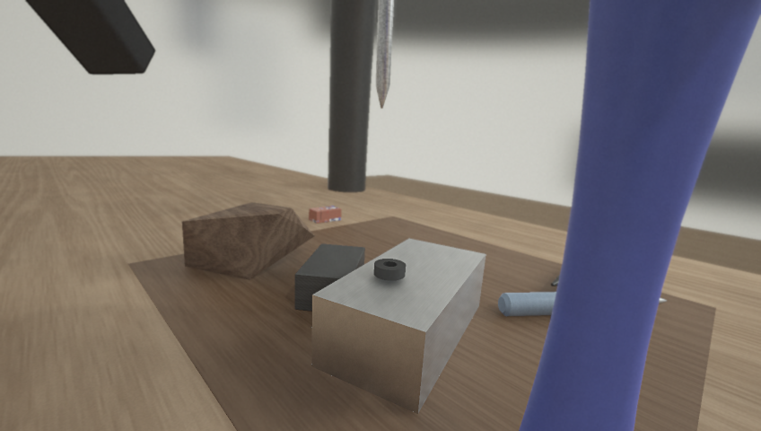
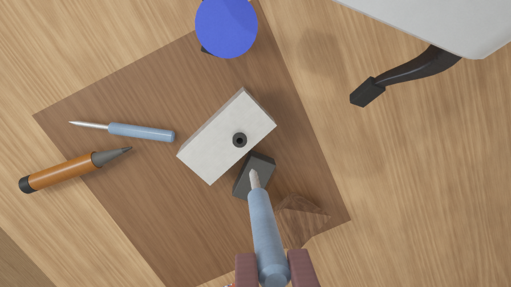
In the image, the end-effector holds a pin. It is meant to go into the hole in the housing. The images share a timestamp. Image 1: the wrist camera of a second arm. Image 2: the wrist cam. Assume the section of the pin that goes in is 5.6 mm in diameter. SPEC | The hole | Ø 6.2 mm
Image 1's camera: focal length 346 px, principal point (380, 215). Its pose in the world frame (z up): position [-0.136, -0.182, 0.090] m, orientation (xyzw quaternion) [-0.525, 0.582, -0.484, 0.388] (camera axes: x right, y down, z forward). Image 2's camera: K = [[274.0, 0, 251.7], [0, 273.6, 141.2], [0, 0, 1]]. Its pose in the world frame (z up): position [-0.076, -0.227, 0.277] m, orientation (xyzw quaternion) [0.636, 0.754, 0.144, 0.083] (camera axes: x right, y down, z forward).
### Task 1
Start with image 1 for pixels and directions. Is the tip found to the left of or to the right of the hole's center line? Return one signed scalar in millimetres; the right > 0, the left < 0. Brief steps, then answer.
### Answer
Tip at (381, 108), hole at (390, 264)
Gap along the axis ≈ 64.2 mm
Pushed straight in, it lands at (373, 265)
Its miss has a component of 16.8 px to the left
Scale that way ≈ 2.32 px/mm
Offset = 16.8 / 2.32 = 7.2 mm
Final answer: -7.2
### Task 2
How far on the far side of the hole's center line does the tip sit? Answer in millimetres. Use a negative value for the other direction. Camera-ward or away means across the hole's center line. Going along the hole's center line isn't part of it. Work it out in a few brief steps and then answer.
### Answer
Image 1: tip at (381, 108), hole at (390, 264)
Image 2: tip at (252, 169), hole at (239, 140)
Let g be the gap along the axis, d the offset away from image 1's camera, and s the offset to the right in image 1
s ≈ -7.3 mm
In image 1 it looks 58.8 mm out along the axis: 0.93 g + 0.36 d + 0.01 s = 58.8
In image 2 it looks 20.5 mm out along the axis: 0.32 g + 0.88 d - 0.35 s = 20.5
Solving: g = 64.5 mm, d = -3.1 mm
Final answer: -3.1
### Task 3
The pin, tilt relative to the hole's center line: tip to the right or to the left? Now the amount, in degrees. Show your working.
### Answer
Tip at (381, 108)
30 mm back along its center line: (385, 22)
If it were straight, that would be at (386, 23)
The difference has a component of 1.2 px to the left
At about 2.75 px/mm, that's 1.2 / 2.75 = 0.4 mm
Its rear end leans asin(0.4 / 30) = 1° that way, so its tip points to the right
Final answer: 1 degree right
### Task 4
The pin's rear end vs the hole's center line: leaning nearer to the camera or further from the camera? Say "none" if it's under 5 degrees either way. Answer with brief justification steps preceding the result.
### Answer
If it were straight, the pin would be seen about 94° from end-on
It's seen about 92° from end-on
Its rear end leans 94 - 92 = 2° nearer to the camera, so its tip points further from the camera
Final answer: none
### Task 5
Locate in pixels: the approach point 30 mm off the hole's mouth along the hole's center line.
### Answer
(394, 196)
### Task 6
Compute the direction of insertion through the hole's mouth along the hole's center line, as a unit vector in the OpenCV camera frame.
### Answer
[-0.06, 0.97, 0.23]
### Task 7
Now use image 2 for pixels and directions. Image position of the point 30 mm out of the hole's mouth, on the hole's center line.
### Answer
(240, 152)
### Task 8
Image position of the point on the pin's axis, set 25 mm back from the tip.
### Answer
(255, 185)
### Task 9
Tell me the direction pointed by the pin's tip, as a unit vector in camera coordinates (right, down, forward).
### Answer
[-0.08, -0.30, 0.95]
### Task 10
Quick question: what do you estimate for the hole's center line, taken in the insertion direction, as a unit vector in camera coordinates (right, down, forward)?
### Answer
[-0.06, -0.32, 0.94]
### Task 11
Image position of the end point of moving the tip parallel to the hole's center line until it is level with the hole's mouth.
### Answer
(248, 140)
